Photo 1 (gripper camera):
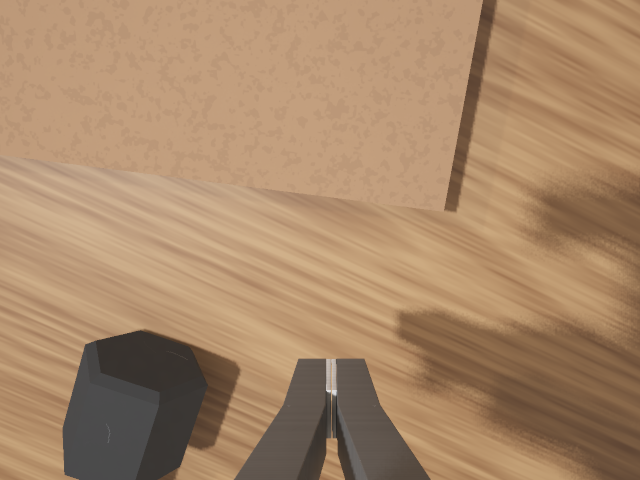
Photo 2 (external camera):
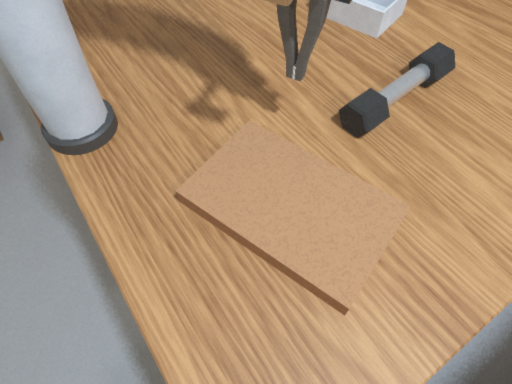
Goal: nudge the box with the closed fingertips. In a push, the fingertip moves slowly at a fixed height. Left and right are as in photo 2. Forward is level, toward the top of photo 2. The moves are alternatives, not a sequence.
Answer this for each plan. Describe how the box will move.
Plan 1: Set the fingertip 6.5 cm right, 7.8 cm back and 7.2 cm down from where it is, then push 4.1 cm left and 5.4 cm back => It slides, and turns clockwise by about 15° (seen from above).
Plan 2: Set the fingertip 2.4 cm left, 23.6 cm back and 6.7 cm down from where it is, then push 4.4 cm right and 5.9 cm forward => It slides, and turns counterclockwise by about 15° (seen from above).
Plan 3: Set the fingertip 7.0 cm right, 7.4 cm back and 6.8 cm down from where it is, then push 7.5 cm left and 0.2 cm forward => It slides, and turns counterclockwise by about 15° (seen from above).
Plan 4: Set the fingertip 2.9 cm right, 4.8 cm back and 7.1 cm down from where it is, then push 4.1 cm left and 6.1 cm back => It slides, and turns counterclockwise by about 10° (seen from above).
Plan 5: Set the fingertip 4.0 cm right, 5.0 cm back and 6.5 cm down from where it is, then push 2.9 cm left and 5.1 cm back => It slides along with almost no turn.
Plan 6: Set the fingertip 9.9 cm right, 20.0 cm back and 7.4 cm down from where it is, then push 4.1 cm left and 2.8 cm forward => It slides along with almost no turn.
